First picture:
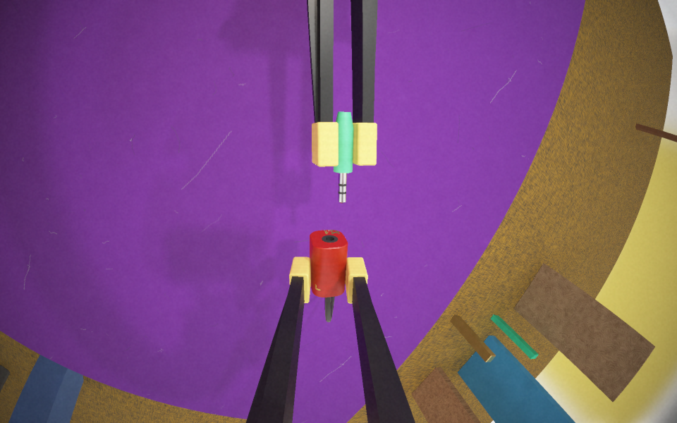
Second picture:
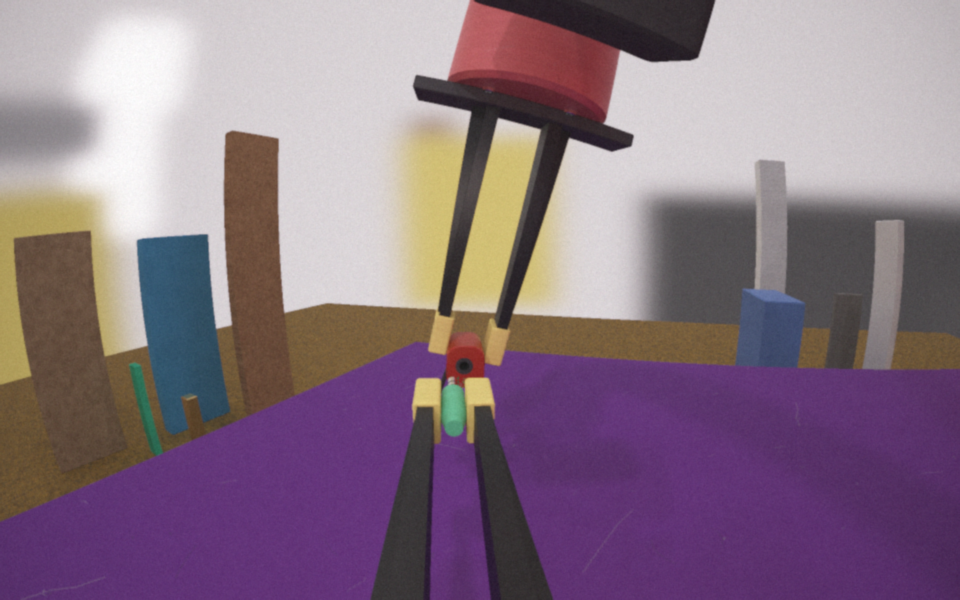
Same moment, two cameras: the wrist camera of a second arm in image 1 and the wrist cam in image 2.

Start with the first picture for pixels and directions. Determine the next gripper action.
Move the grasped part 4.7 mm left and 1.6 mm to the near side. Then push it straight in.
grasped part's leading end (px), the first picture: (341, 202)
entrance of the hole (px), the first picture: (329, 238)
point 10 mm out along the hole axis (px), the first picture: (330, 218)
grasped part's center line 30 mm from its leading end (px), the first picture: (343, 133)
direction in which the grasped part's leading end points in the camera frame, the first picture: [-0.02, 0.93, 0.35]
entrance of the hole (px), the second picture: (464, 366)
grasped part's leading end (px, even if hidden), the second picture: (452, 380)
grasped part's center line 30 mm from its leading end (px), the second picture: (453, 415)
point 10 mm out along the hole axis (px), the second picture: (464, 373)
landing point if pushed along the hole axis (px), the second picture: (452, 366)
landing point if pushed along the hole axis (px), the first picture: (340, 237)
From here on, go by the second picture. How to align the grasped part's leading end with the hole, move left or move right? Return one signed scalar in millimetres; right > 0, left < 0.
4.9
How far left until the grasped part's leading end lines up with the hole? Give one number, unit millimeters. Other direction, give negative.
-4.9
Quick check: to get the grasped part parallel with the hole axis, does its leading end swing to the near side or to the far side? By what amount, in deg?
far side, 1°
